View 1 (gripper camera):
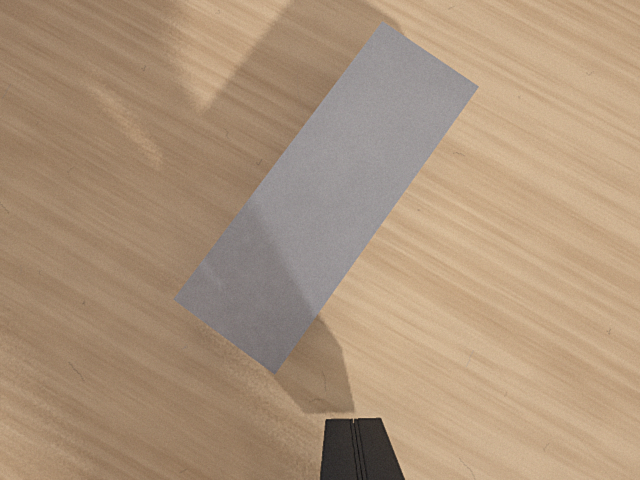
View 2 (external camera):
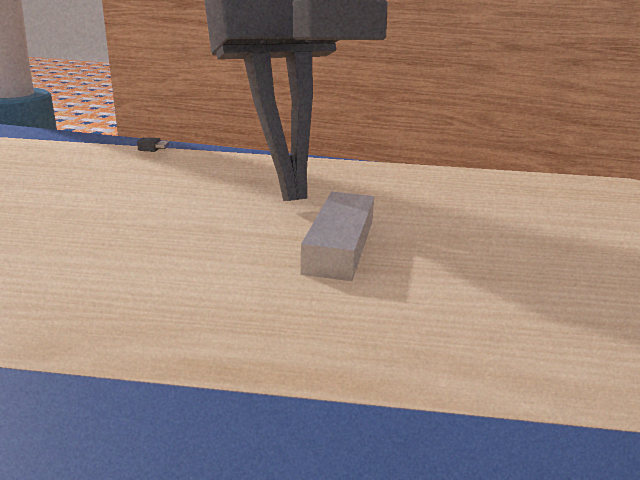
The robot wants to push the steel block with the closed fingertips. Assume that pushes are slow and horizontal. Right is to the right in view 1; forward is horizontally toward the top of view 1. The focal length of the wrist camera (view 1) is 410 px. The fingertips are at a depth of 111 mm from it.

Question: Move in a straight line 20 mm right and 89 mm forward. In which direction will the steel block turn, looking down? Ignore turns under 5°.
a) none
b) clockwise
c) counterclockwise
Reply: c
